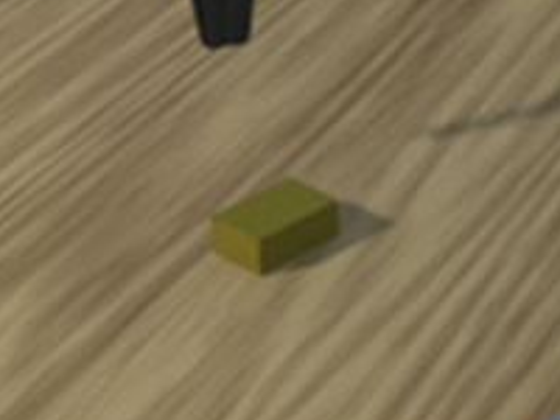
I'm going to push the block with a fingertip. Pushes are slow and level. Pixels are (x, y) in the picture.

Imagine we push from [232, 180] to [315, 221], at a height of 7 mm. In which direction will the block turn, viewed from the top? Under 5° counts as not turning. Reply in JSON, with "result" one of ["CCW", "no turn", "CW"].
{"result": "CW"}
